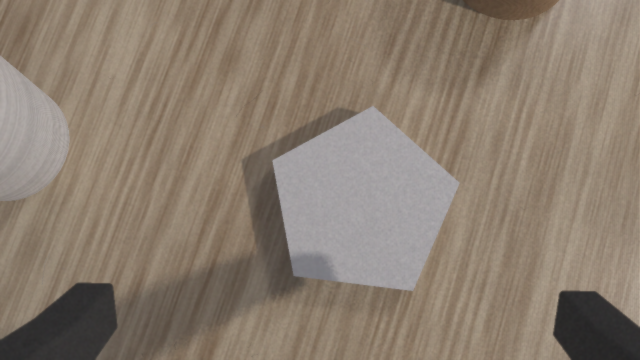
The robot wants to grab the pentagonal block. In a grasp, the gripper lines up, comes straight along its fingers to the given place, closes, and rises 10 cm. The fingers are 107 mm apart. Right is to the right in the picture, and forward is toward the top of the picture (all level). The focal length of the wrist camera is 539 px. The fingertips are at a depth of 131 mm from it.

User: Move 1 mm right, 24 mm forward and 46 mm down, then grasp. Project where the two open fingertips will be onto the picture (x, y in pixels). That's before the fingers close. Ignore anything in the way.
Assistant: (174, 221) and (494, 226)

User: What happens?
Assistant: The fingers miss it, and close on air.
